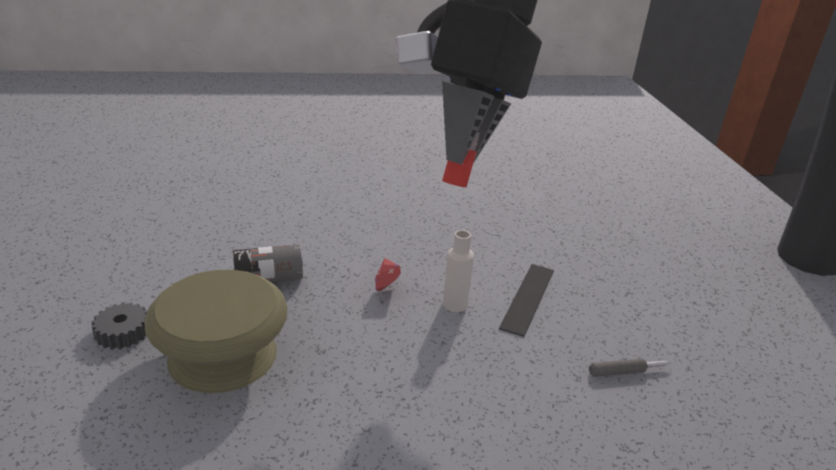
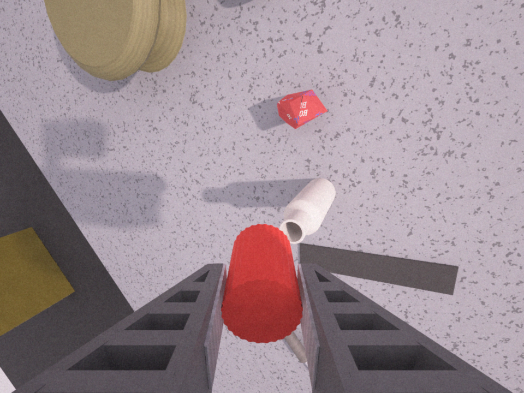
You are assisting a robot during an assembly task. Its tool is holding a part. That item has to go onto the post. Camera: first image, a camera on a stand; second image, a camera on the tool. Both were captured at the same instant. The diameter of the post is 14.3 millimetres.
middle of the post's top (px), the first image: (463, 234)
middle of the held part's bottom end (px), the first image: (454, 184)
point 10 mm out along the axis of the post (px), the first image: (464, 224)
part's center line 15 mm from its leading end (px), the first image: (459, 166)
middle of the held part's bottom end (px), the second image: (261, 249)
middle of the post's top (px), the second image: (291, 232)
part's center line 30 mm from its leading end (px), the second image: (261, 311)
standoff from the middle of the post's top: 44.1 mm
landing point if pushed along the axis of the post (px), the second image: (295, 209)
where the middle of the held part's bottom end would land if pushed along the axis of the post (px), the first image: (449, 229)

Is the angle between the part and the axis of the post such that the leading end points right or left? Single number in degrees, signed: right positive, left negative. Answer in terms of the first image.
-9.5

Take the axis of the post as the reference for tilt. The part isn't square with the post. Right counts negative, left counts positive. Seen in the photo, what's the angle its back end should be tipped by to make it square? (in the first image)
9.5°

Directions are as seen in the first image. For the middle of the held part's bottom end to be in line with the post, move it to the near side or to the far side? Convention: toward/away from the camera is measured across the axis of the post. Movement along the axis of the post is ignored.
near side

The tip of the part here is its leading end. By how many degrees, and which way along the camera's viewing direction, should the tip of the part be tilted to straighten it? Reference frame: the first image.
21.6° away from the camera

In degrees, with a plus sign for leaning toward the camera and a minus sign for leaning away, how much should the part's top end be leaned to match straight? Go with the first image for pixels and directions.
+21.6°

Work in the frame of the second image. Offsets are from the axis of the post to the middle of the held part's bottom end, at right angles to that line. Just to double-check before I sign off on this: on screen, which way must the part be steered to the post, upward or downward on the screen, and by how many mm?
Downward, 13.3 mm
